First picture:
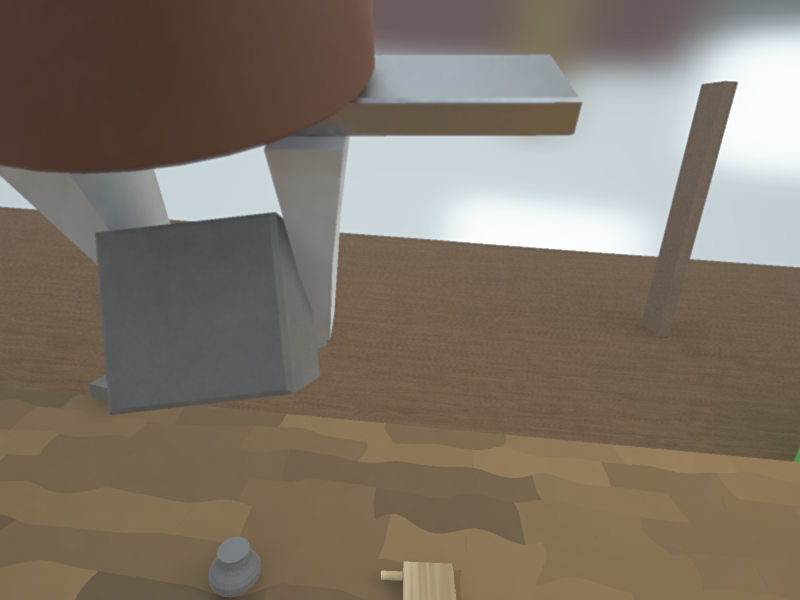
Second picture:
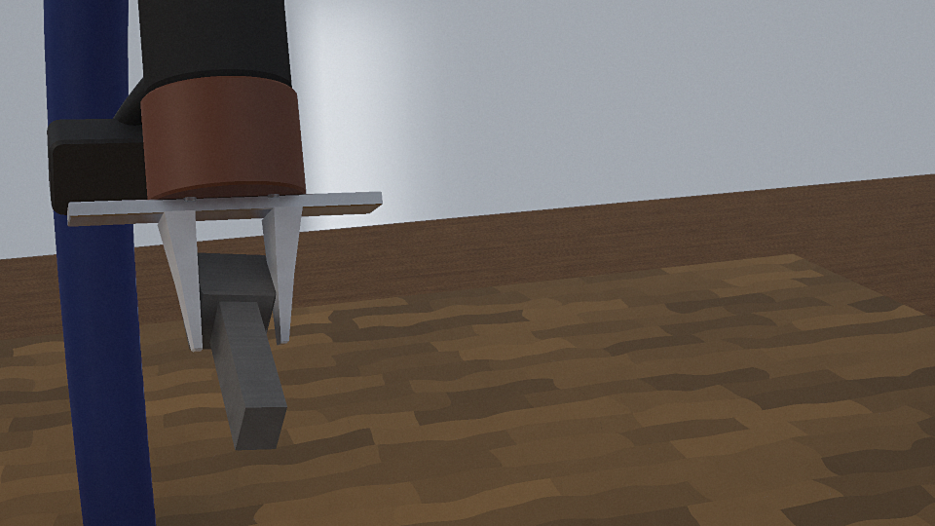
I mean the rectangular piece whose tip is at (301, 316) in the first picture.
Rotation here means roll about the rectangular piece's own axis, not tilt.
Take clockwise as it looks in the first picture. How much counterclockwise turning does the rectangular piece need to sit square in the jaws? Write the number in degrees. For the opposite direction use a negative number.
-6
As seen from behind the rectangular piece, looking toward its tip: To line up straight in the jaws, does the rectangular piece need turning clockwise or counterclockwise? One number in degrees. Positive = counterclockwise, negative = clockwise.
-6
